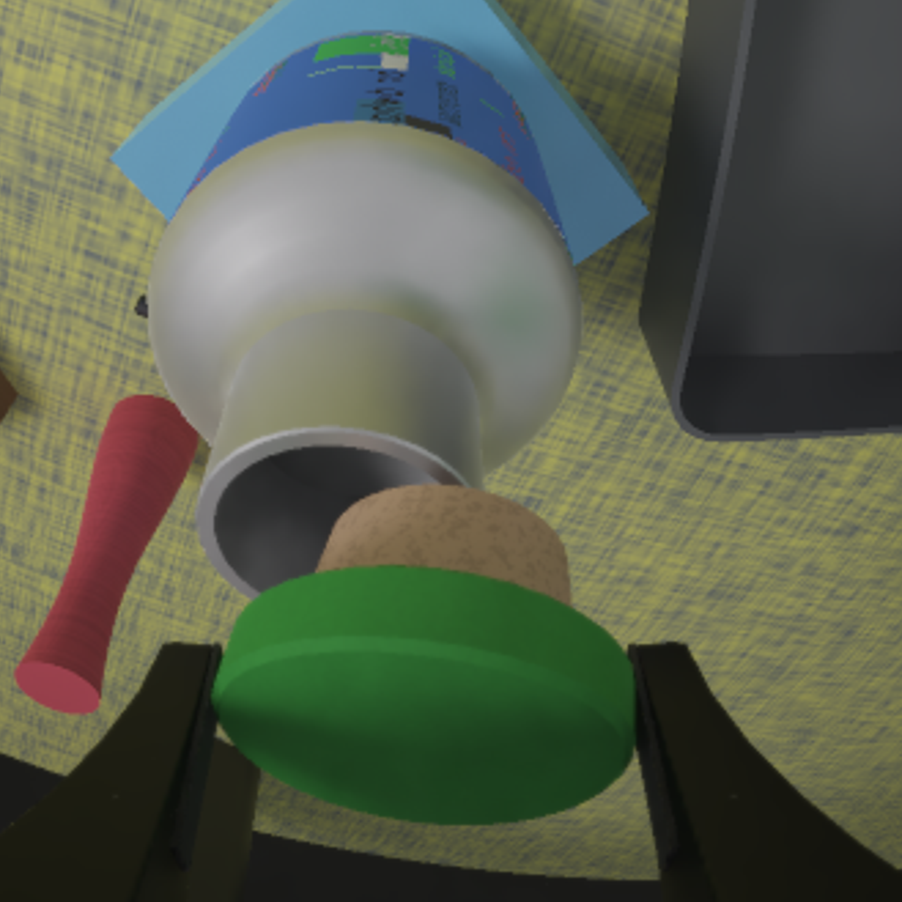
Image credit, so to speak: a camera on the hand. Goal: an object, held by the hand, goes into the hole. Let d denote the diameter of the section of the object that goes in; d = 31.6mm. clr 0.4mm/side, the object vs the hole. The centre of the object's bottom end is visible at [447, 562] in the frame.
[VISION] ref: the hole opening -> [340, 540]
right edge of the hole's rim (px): [467, 545]
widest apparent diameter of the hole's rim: 255 px
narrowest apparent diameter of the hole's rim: 171 px
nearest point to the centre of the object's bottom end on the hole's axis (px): [337, 565]
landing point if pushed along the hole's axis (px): [447, 537]
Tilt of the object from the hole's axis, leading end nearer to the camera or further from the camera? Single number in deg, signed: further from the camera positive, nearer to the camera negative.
-6
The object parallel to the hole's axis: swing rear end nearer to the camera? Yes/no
yes
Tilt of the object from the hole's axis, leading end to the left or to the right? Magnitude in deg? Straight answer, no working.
7° right
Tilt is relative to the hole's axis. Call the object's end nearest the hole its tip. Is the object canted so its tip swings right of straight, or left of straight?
Right
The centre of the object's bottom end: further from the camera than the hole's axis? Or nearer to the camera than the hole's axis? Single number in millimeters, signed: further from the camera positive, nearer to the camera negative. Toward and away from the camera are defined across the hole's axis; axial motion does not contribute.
-1.4
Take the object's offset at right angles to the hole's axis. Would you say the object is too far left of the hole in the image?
No
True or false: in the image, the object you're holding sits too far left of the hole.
False
